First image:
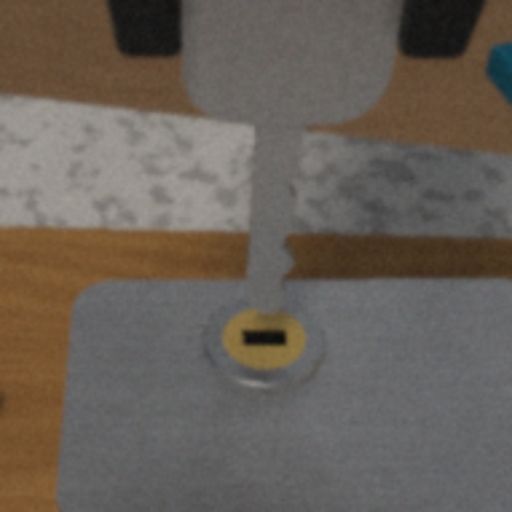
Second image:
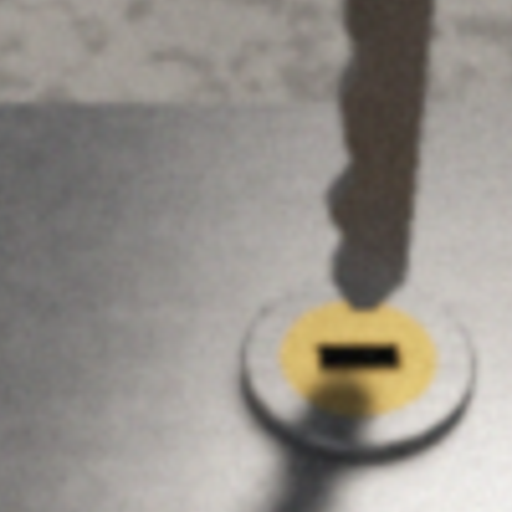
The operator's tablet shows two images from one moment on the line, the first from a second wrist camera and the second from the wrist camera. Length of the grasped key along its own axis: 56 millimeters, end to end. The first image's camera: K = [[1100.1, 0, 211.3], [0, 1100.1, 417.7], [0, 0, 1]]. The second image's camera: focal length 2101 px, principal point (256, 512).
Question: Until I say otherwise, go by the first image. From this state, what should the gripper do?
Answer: It's lined up and straight, so guide it straight in.
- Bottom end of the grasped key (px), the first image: (267, 307)
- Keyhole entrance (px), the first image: (264, 338)
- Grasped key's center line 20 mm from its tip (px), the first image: (275, 196)
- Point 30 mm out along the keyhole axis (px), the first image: (276, 173)
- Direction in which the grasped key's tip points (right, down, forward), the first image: [-0.02, 0.63, 0.78]
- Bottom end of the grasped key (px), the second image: (362, 298)
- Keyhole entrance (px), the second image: (358, 357)
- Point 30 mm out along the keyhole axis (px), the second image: (383, 42)
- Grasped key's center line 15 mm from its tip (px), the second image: (374, 143)
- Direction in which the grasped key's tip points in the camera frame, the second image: [-0.02, 0.63, 0.78]
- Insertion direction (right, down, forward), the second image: [-0.02, 0.63, 0.78]
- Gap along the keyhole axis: 0.006 m
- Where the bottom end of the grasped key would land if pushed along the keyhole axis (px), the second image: (357, 357)
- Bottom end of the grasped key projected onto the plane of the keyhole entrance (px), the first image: (264, 338)
